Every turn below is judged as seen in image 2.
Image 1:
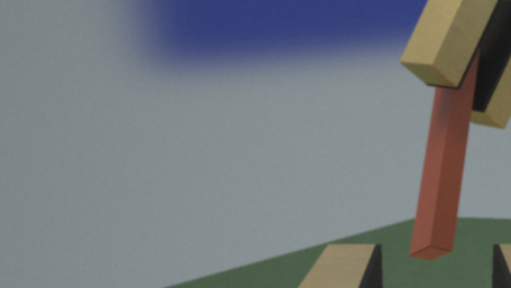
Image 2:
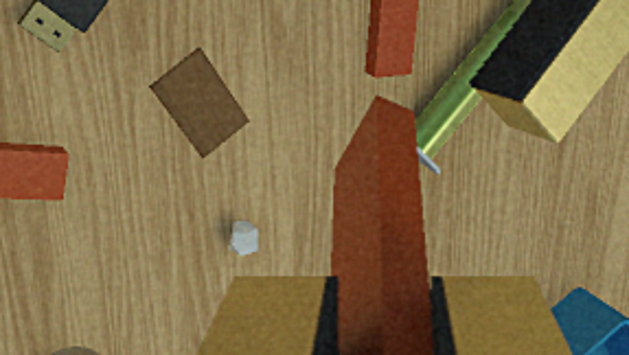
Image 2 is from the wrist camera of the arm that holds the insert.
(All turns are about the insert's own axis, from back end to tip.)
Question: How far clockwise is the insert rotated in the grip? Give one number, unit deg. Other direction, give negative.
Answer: 27
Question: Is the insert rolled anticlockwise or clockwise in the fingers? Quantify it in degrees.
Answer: clockwise, 27°
